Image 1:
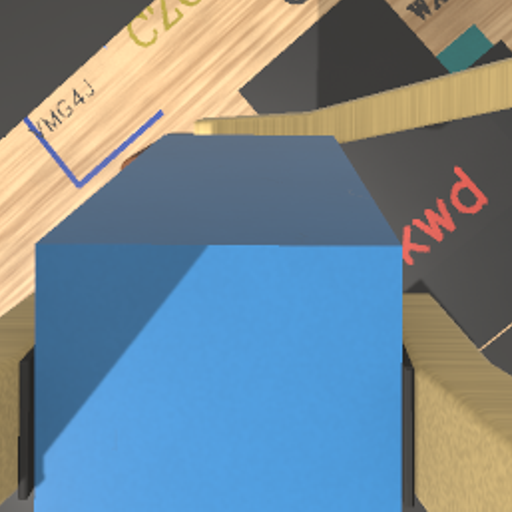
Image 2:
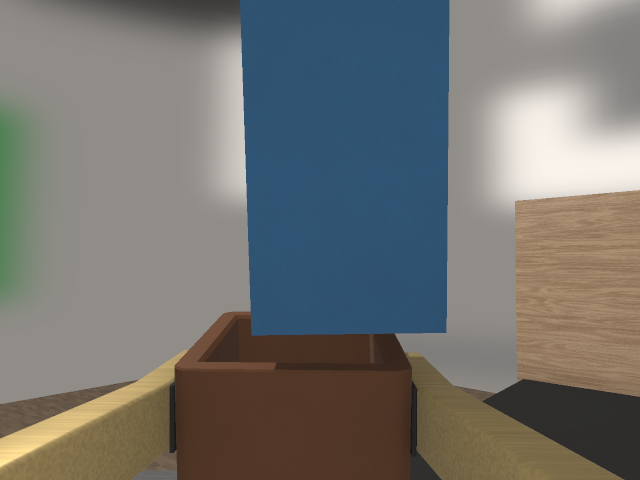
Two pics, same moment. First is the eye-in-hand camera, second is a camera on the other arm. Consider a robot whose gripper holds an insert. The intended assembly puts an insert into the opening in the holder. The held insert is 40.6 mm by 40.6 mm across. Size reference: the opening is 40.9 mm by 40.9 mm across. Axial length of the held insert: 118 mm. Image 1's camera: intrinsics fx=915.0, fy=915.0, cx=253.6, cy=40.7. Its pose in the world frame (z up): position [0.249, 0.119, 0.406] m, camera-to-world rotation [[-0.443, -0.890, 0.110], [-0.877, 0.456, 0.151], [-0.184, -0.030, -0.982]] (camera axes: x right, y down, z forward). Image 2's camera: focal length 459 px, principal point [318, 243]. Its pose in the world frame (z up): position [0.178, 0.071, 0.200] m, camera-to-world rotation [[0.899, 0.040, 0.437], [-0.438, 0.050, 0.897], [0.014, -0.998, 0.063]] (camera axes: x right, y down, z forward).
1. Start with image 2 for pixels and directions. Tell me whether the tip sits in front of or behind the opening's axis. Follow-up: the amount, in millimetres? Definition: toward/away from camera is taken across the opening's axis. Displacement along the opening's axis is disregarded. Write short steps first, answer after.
Image 2: tip at [344, 310], opening at [299, 335]
Image 1: tip at [248, 219], opening at [223, 261]
Let g be the gap along the axis, d the offset away from image 2's camera, and s the offset to the right in image 2
s ≈ 11.8 mm
In image 2 it looks 6.0 mm out along the axis: 0.96 g + 0.28 d - 0.01 s = 6.0
In image 1 it looks 2.7 mm across the axis (right is positive): -0.95 d - 0.3 s = 2.7
Solving: g = 8.3 mm, d = -6.6 mm
=> In front, 6.6 mm
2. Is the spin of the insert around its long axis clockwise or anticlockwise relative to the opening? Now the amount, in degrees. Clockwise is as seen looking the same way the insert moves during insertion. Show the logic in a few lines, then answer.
Across its tip, its midline runs from [264, 311] to [425, 309]
Matched to the opening, that would run from [264, 311] to [425, 309]
So it's rolled about 0°
=> 0°
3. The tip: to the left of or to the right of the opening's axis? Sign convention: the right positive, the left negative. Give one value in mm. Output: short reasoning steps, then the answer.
Tip at [344, 310], opening at [299, 335]
Gap along the axis ≈ 8.3 mm
Pushed straight in, it lands at [344, 342]
Its miss has a component of 45.4 px to the right
Scale that way ≈ 3.83 px/mm
Offset = 45.4 / 3.83 = 11.9 mm
=> 11.9
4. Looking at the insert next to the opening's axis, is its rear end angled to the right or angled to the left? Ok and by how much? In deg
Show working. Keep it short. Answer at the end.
Tip at [344, 310]
50 mm back along its center line: [342, 107]
If it were straight, that would be at [346, 107]
The difference has a component of 4.9 px to the left
At about 4.14 px/mm, that's 4.9 / 4.14 = 1.2 mm
Its rear end leans asin(1.2 / 50) = 1° that way, so its tip points to the right
=> Left, 1°
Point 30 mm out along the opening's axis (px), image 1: [214, 292]
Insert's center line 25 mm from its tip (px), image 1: [244, 242]
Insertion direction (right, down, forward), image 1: [0.03, 0.02, 1.00]
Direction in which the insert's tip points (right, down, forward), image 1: [0.02, 0.00, 1.00]
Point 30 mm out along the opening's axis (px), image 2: [299, 223]
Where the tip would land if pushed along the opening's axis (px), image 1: [249, 213]
